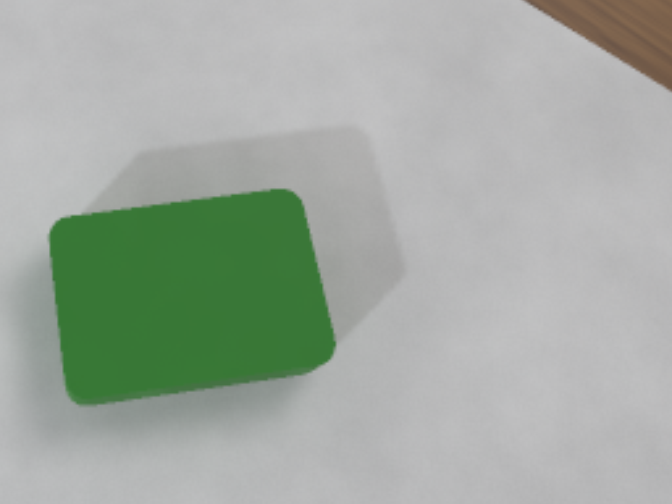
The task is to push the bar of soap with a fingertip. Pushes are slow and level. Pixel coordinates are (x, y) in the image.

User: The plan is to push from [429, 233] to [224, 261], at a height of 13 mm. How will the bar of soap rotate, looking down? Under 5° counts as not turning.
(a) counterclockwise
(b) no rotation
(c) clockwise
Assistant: a
